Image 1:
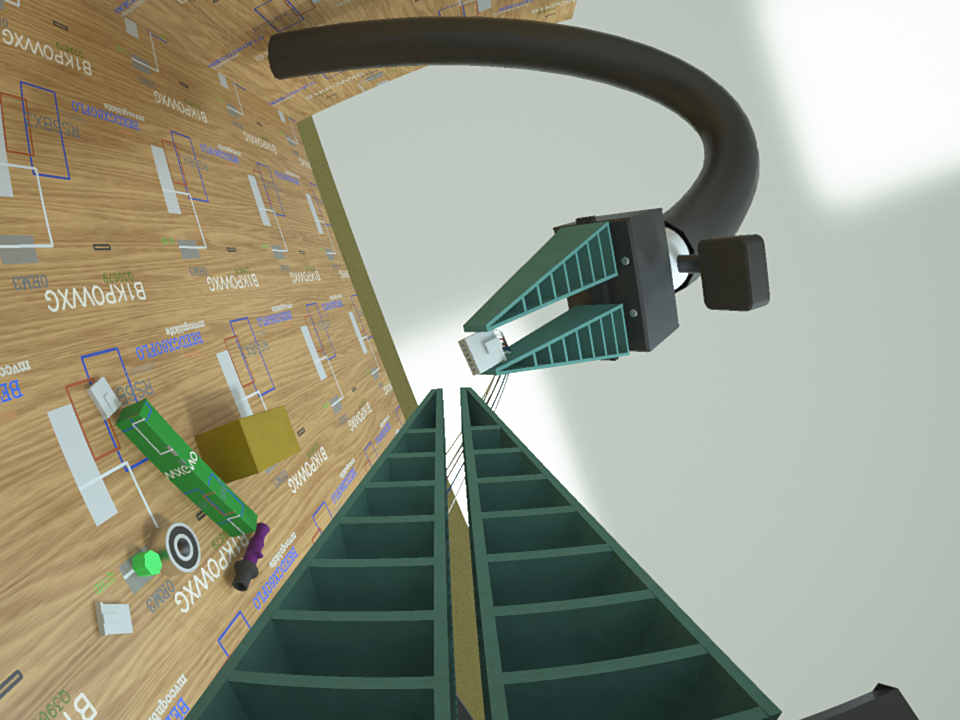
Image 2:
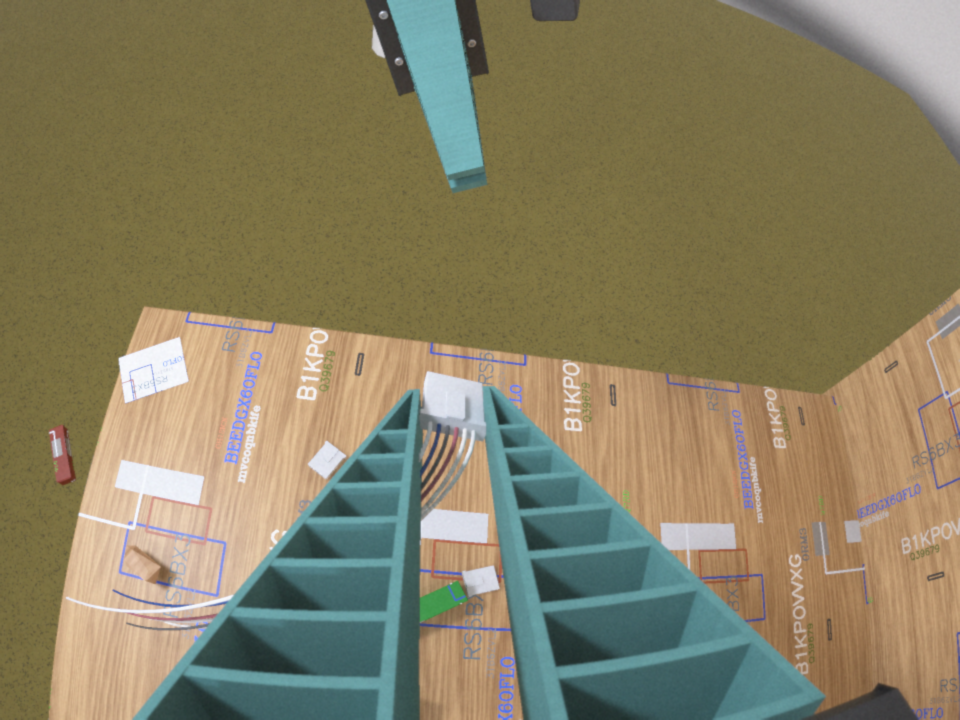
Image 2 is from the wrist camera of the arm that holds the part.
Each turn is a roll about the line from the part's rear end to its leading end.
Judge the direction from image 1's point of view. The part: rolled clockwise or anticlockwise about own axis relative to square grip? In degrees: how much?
Anticlockwise, 16°

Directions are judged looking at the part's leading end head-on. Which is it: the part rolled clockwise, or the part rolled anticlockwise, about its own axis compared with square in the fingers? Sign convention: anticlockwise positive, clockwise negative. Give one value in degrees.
16

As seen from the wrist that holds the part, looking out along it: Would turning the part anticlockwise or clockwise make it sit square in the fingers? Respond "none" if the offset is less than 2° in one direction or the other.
Anticlockwise

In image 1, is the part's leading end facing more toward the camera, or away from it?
Toward
